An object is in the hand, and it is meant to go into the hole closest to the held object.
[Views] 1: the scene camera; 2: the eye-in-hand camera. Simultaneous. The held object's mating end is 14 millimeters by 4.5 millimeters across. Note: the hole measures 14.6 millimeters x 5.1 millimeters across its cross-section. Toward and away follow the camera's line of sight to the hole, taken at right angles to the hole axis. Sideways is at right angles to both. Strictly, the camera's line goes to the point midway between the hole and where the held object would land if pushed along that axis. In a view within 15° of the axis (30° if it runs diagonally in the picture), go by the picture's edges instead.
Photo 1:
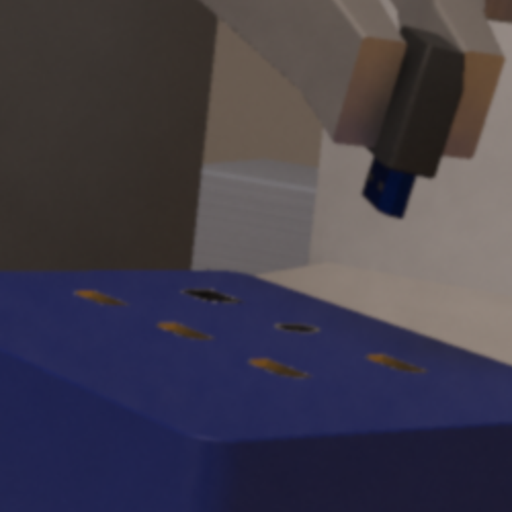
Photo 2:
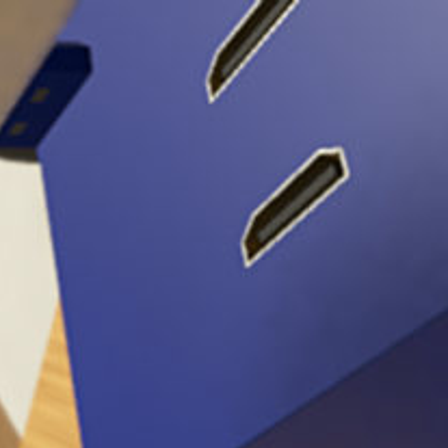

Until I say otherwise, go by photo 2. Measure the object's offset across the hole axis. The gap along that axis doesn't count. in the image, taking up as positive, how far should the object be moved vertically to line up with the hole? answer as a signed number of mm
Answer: -4 mm

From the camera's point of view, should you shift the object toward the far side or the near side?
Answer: The near side

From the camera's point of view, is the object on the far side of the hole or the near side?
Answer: The far side

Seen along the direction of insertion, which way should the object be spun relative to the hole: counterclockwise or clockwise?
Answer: It should be spun counterclockwise.

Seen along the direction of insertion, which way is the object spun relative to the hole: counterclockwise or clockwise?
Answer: It's spun clockwise.

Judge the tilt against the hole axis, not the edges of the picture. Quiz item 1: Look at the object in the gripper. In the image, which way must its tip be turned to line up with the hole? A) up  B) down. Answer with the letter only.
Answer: B
